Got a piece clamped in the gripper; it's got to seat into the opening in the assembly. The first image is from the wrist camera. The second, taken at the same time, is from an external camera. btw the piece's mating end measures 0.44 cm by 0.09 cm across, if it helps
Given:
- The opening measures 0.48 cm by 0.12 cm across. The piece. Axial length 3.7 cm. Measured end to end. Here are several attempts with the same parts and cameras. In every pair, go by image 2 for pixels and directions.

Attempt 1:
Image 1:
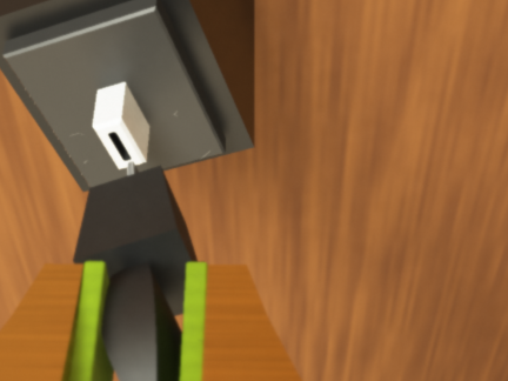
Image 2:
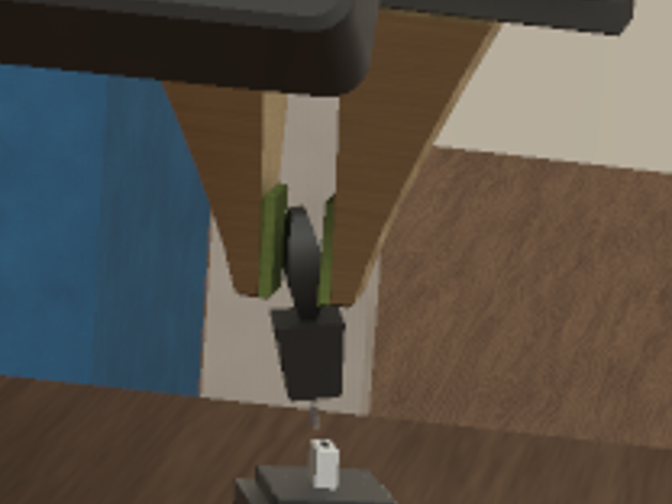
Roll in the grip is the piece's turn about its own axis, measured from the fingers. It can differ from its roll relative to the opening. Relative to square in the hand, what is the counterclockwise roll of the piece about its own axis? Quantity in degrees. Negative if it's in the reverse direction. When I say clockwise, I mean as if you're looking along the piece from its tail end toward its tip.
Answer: 16

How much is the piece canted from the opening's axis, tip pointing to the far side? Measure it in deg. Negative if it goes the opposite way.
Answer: 6
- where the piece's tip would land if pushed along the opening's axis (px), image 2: (314, 440)
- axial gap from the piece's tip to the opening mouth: 3 mm

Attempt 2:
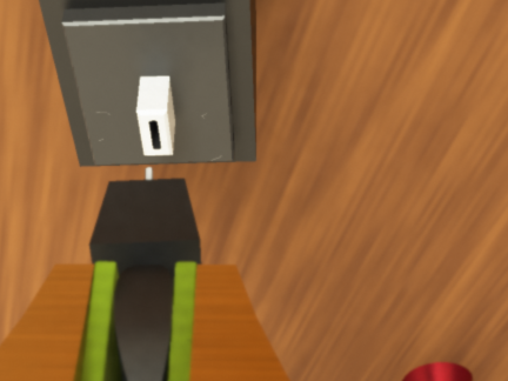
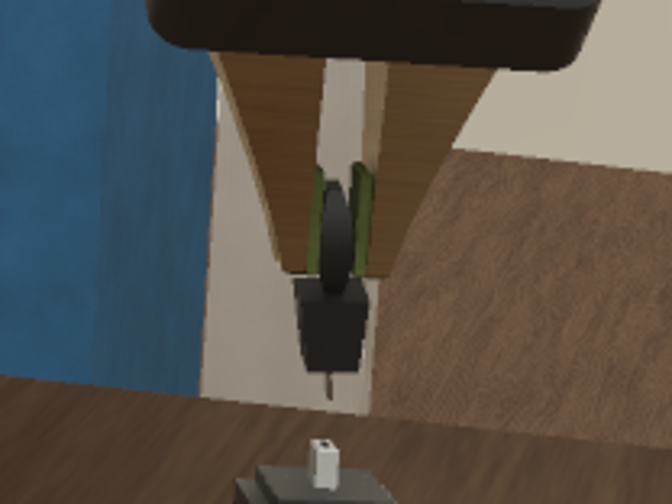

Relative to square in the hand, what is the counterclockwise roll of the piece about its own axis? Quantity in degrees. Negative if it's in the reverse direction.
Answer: 0

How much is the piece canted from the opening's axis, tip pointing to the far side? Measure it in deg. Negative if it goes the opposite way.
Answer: 10
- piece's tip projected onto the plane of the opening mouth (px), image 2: (325, 444)
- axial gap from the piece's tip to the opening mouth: 8 mm

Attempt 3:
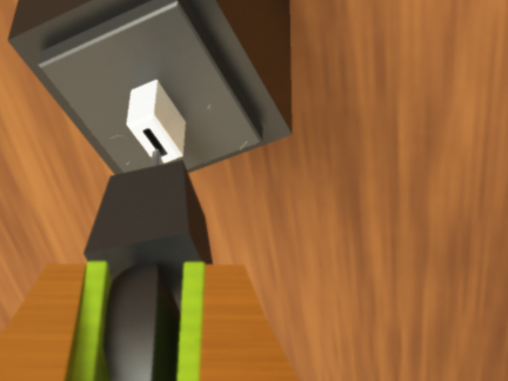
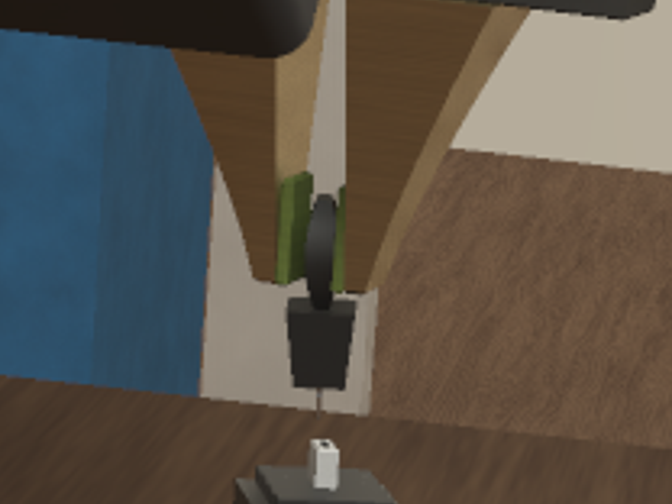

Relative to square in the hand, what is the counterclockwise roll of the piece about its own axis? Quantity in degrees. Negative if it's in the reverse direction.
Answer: 15

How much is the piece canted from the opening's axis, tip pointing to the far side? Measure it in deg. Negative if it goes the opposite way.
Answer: 1
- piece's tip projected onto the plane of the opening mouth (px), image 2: (316, 444)
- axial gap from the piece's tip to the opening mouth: 5 mm
